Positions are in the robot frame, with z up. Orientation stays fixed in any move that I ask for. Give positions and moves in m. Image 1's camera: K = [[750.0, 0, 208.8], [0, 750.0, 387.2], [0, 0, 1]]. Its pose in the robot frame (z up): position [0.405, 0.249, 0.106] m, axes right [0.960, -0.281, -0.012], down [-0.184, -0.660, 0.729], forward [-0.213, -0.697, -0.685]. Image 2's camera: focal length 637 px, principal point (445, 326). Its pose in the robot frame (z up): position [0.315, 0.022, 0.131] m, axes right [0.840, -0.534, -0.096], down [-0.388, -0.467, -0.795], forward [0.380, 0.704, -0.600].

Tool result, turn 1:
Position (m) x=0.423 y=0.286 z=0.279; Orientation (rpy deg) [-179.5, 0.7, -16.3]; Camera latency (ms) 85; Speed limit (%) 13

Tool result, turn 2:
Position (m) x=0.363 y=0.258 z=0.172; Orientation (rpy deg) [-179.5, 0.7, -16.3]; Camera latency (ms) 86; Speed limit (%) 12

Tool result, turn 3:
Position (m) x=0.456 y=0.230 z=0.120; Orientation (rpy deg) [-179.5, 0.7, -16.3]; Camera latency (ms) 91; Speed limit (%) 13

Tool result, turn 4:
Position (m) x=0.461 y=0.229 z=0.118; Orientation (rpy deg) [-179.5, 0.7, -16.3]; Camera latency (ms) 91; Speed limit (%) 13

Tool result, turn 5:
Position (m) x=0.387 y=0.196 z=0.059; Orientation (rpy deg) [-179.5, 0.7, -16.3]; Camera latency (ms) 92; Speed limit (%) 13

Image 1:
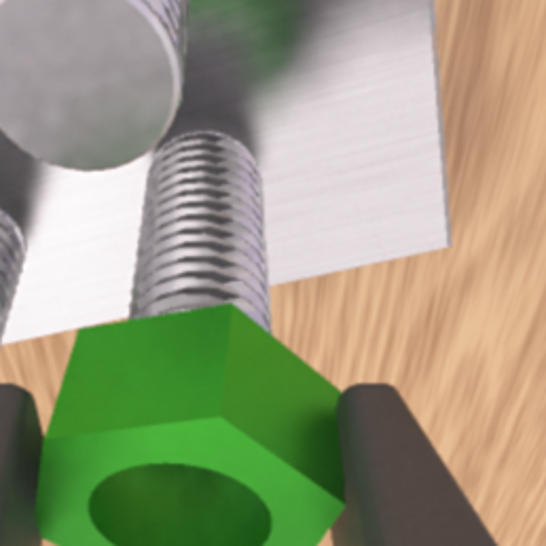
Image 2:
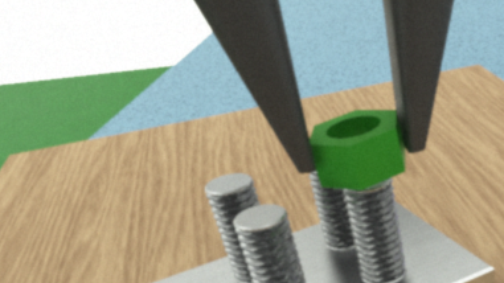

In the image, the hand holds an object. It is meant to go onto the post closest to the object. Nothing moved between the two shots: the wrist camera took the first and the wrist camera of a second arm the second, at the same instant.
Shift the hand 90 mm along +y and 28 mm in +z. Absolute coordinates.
x=0.387 y=0.286 z=0.087

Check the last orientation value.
[-179.5, 0.7, -16.3]

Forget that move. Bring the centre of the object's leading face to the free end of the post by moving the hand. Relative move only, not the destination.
x=0.001 y=0.002 z=-0.004

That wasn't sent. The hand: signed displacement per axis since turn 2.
x=0.024 y=-0.062 z=-0.113
